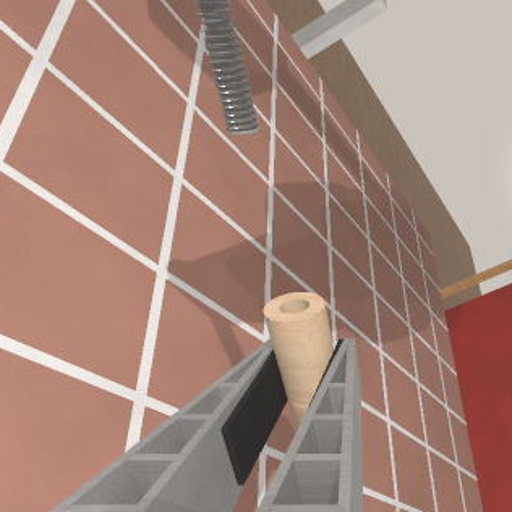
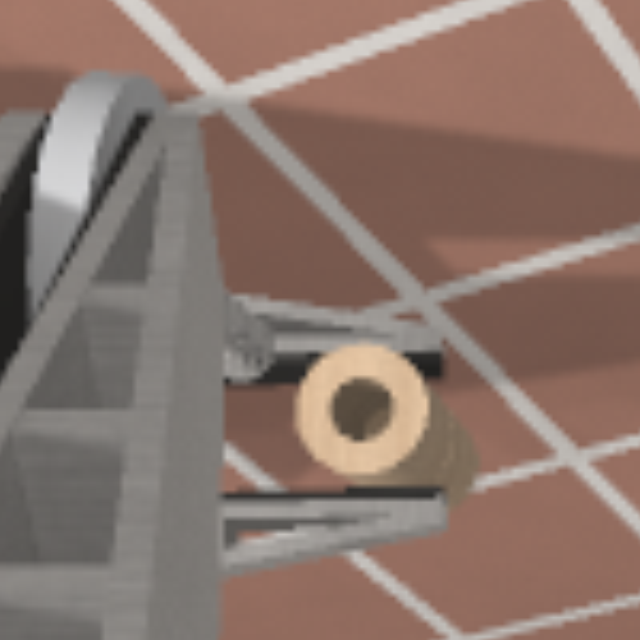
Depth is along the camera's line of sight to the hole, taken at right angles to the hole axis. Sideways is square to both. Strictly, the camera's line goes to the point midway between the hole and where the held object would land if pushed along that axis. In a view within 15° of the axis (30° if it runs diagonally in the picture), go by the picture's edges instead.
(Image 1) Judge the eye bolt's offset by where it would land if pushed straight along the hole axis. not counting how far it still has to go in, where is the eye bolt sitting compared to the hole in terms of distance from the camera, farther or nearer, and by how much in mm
nearer, 4.1 mm
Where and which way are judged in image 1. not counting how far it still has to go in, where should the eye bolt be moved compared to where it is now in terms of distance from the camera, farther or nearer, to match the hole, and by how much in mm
farther, 4.1 mm
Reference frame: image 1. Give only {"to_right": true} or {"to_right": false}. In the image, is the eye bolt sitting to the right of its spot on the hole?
{"to_right": false}
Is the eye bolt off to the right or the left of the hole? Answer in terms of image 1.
It's off to the left.
